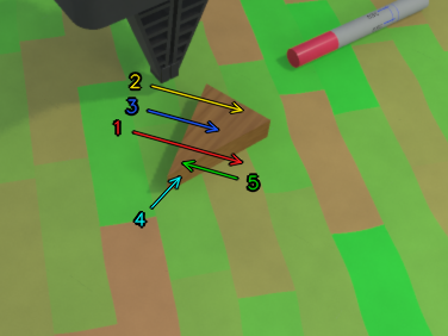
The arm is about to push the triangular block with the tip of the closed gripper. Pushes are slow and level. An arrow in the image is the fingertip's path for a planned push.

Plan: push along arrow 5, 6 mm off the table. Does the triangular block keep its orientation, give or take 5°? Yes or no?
No
